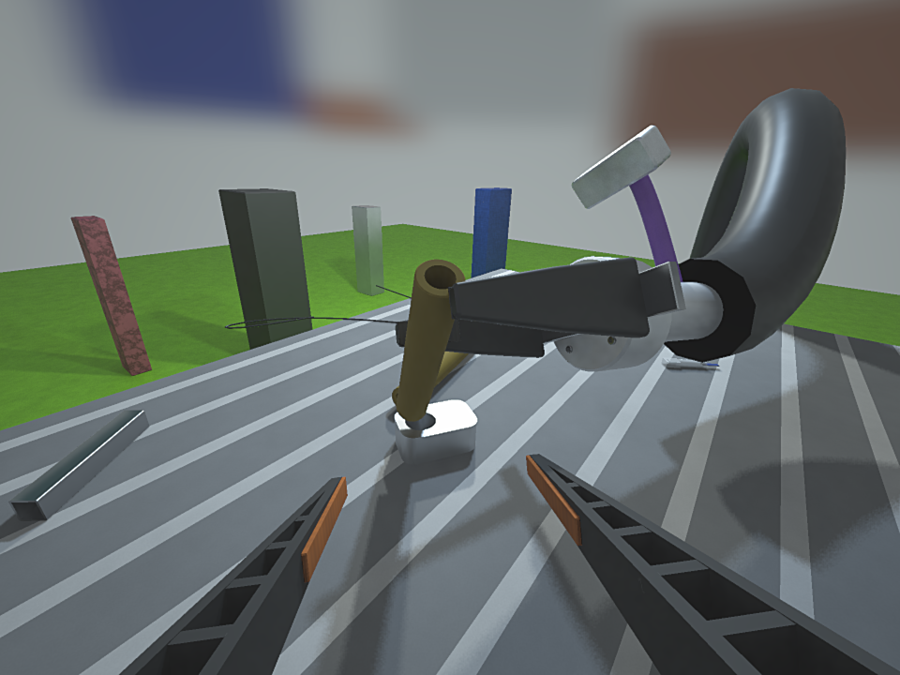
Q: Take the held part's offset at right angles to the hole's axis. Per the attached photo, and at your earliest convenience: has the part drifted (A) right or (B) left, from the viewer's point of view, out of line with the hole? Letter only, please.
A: B

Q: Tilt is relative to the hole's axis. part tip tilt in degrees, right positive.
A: -6

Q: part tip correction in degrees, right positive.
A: 6

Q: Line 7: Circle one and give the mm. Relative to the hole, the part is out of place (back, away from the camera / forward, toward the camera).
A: Back, away from the camera, 5 mm

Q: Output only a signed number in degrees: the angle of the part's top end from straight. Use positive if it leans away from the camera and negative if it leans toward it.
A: -33

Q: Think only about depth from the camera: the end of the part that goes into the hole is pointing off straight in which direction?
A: Away from the camera

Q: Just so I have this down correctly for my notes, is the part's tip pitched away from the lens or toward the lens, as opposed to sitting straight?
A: Away
